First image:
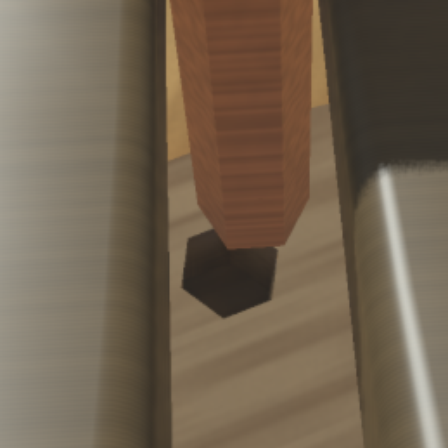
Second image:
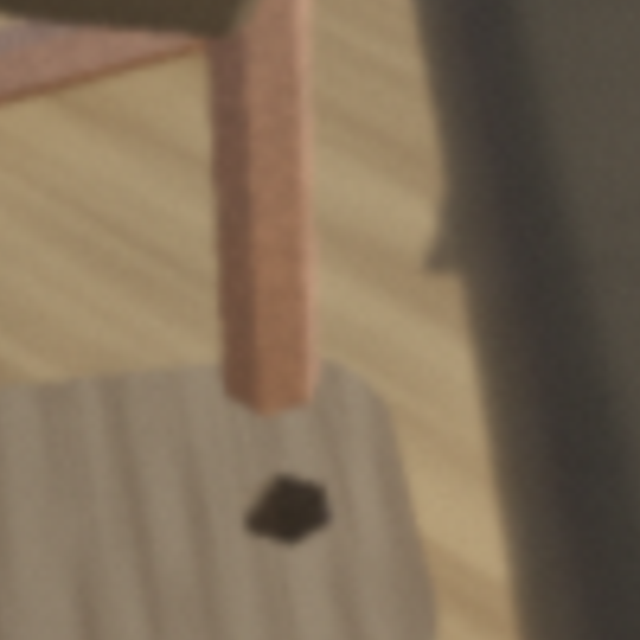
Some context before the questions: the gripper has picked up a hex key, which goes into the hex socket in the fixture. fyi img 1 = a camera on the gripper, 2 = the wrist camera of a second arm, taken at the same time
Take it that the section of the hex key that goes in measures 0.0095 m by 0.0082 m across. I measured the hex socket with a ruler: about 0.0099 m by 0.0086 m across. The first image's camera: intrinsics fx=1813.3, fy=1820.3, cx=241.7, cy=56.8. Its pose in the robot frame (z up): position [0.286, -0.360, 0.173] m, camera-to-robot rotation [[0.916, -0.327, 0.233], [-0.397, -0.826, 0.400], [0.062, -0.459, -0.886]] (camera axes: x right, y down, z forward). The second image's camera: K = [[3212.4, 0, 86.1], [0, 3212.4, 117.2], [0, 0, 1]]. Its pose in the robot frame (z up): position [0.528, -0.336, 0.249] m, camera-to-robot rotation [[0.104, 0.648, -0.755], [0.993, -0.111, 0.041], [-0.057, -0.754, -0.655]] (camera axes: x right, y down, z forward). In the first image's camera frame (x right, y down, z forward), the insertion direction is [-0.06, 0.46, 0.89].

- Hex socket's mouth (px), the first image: (229, 268)
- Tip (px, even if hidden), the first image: (253, 203)
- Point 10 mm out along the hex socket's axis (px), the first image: (236, 228)
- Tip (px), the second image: (271, 388)
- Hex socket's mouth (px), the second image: (285, 508)
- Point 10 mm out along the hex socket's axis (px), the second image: (284, 438)
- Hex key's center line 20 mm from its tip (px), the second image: (264, 219)
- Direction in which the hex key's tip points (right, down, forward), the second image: [0.06, 0.81, 0.58]
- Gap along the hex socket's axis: 17.6 mm
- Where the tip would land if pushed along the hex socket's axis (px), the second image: (274, 514)
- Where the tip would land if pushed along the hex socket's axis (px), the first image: (240, 277)
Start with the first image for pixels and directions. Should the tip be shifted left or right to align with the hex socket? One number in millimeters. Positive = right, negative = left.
-1.1
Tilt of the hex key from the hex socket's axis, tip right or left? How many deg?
5° right
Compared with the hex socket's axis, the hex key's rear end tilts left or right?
Left
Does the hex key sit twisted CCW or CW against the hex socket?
It sits twisted 20° CW.
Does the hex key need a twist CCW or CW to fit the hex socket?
It needs a 20° twist CCW.
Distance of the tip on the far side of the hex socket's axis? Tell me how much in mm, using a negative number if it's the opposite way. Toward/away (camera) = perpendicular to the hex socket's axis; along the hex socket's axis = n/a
-0.7
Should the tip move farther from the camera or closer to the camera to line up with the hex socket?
Farther
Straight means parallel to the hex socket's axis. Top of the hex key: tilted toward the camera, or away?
Toward
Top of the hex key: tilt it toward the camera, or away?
Away
